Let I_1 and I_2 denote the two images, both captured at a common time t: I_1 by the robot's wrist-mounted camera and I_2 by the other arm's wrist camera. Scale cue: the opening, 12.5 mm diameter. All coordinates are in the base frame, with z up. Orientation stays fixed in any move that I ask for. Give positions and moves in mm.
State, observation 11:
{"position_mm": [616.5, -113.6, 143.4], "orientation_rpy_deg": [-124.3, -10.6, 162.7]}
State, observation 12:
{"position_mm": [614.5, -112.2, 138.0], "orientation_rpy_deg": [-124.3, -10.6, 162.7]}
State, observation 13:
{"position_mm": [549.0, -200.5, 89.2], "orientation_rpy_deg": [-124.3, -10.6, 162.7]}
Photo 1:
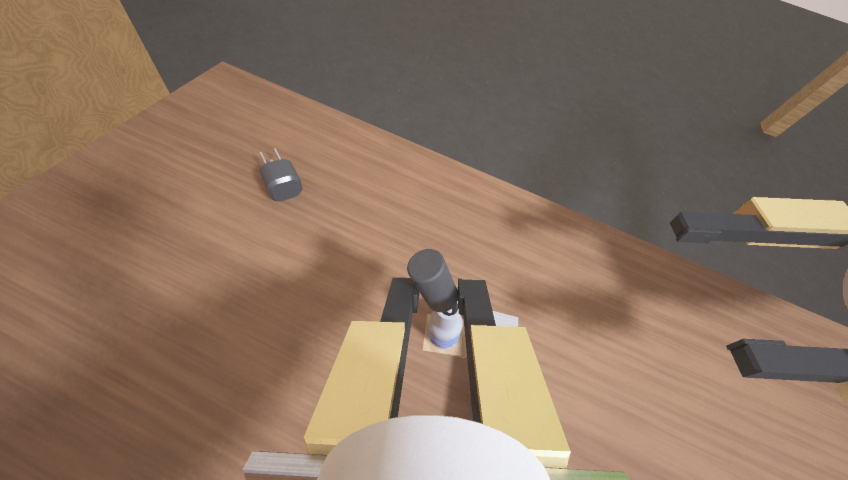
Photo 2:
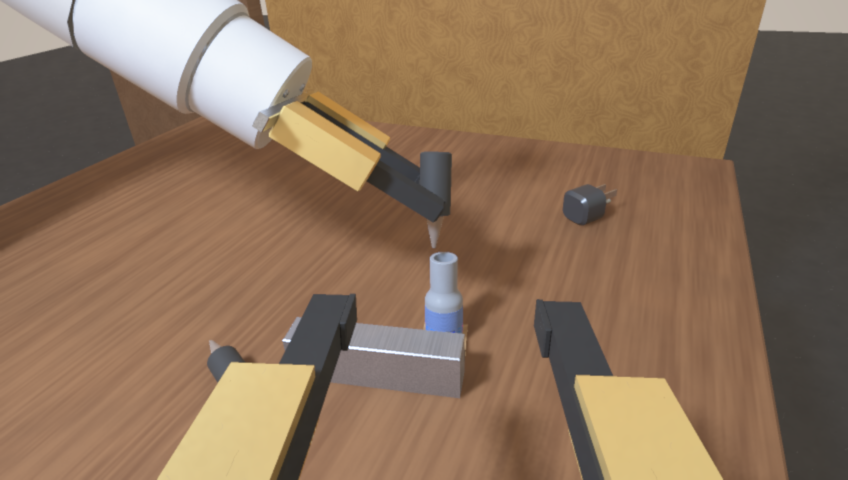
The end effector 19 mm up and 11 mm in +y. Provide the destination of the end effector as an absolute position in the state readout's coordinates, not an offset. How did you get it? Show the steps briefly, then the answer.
Now at [549.0, -200.5, 89.2]
Move by [0.0, 11.0, 19.0]
x: 549.0 + 0.0 = 549.0
y: -200.5 + 11.0 = -189.5
z: 89.2 + 19.0 = 108.2
=> [549.0, -189.5, 108.2]
